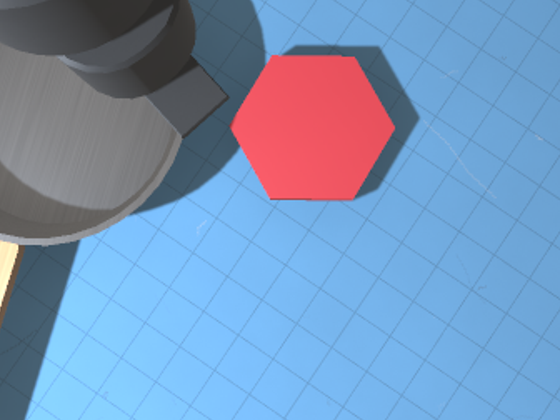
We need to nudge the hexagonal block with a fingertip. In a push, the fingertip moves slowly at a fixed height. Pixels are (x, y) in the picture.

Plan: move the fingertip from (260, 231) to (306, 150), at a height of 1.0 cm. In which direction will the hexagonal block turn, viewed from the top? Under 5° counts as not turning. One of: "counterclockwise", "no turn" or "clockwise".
no turn
